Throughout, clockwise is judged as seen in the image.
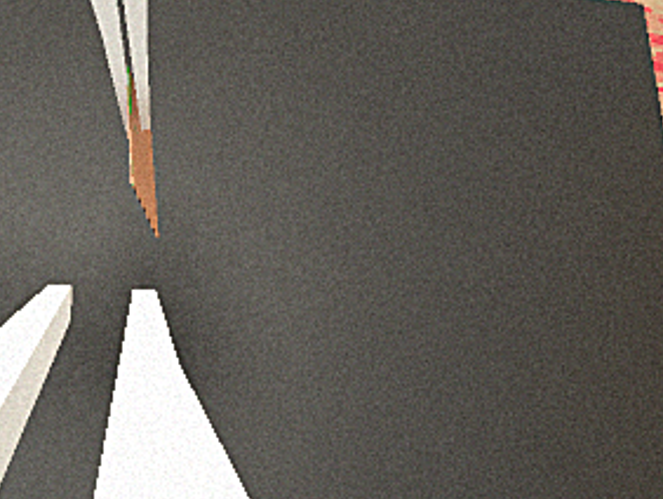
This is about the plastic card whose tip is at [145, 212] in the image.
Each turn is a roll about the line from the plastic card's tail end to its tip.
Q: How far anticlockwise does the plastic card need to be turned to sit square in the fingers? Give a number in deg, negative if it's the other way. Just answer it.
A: -9

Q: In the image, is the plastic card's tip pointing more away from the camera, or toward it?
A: toward
